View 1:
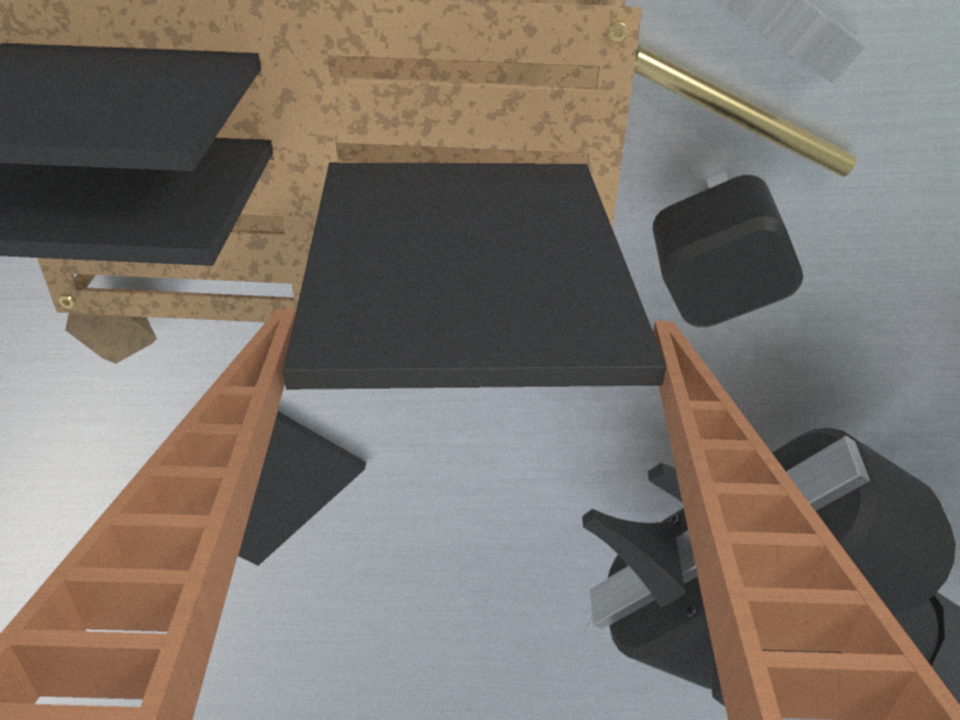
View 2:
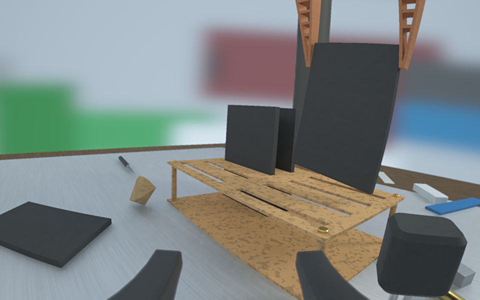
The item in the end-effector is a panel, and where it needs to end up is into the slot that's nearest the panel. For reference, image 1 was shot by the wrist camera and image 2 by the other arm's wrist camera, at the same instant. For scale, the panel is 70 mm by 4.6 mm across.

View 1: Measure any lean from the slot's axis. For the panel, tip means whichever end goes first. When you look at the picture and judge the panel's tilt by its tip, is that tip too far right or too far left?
The tip is too far left.

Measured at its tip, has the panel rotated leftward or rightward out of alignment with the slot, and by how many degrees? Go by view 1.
Leftward, 5°

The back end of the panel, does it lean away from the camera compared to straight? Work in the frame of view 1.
No

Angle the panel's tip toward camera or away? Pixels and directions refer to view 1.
toward

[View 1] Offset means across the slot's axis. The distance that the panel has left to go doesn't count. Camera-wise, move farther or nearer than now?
Farther

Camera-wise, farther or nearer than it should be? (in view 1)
Nearer
